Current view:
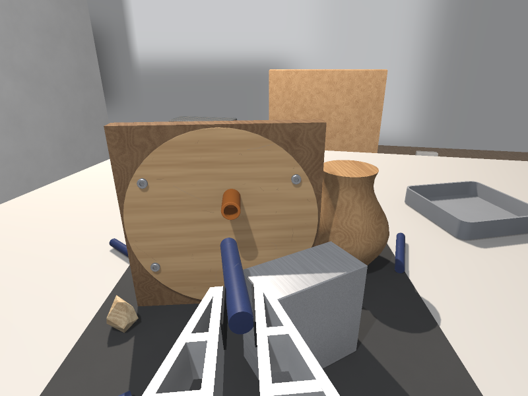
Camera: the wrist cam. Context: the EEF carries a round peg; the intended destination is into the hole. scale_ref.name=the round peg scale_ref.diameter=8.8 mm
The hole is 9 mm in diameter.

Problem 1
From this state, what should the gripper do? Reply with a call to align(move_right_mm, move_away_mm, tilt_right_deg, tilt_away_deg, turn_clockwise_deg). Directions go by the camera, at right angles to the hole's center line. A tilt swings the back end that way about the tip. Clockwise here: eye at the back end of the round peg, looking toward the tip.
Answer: align(-0.1, -0.6, -5, 8, 0)
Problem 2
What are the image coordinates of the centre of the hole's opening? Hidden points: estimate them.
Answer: (230, 211)
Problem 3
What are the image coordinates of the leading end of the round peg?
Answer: (228, 245)
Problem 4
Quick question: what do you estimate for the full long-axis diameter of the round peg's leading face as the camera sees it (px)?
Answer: 17 px
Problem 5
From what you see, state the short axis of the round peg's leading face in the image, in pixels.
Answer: 15 px
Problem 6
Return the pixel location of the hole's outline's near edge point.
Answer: (231, 204)
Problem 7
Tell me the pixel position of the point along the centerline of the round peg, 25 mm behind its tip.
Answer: (232, 267)
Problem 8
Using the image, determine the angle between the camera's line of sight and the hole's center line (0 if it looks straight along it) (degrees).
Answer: 25°
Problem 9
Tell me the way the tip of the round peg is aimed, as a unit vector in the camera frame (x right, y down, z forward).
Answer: [-0.17, -0.26, 0.95]
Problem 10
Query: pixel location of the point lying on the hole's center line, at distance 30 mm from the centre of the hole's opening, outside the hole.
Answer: (229, 234)
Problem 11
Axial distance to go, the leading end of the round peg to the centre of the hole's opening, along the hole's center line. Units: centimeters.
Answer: 4.09 cm
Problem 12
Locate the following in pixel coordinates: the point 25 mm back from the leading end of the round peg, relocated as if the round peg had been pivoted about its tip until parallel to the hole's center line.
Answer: (226, 274)
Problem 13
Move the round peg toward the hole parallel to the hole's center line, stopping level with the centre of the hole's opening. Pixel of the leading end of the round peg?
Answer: (230, 212)
